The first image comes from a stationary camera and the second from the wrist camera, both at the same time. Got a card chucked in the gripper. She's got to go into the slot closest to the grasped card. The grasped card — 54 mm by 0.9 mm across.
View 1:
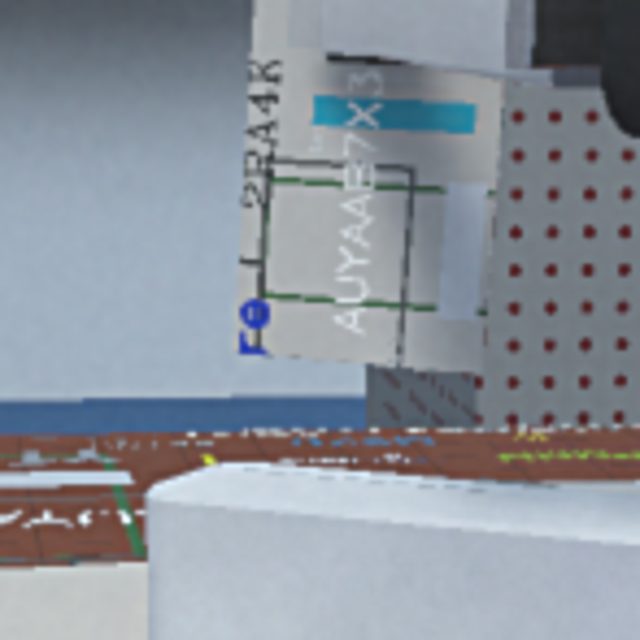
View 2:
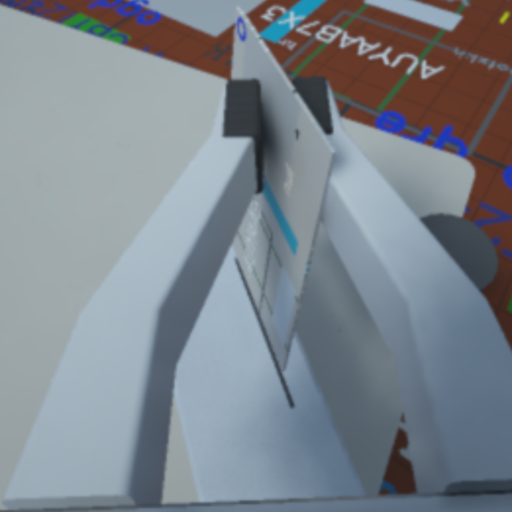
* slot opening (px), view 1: [365, 480]
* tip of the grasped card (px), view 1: [355, 363]
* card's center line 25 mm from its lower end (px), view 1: [364, 235]
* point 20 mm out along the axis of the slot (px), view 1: [365, 381]
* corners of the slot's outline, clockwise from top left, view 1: [247, 470], [250, 469], [486, 489], [484, 491]
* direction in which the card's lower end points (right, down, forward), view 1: [-0.08, 0.97, 0.23]
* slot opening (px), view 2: [261, 324]
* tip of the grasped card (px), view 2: [249, 286]
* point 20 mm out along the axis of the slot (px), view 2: [258, 292]
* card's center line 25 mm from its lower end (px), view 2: [256, 236]
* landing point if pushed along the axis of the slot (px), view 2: [253, 324]
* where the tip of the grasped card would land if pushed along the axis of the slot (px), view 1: [355, 481]

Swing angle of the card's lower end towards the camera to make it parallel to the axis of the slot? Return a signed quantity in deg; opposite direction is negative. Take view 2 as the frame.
-1.1

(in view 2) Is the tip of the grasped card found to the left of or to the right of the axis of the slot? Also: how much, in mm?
left, 3 mm

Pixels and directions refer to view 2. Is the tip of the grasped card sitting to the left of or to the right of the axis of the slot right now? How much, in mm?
left, 3 mm

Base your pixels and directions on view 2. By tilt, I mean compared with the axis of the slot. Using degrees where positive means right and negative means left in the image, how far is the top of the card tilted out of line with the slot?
7.5°

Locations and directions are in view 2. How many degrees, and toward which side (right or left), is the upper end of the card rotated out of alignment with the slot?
7.5° to the right

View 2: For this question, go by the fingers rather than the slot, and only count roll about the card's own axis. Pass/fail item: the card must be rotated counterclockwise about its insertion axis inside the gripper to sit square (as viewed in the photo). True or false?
False

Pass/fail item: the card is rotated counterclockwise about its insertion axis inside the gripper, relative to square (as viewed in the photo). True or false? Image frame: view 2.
True

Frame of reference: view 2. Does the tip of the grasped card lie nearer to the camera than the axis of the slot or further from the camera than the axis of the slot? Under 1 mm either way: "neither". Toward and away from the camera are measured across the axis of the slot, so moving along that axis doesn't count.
neither

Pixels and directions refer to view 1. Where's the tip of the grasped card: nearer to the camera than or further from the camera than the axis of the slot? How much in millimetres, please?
nearer, 2 mm

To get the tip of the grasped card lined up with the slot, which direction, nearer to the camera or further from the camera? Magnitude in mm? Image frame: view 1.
further, 2 mm
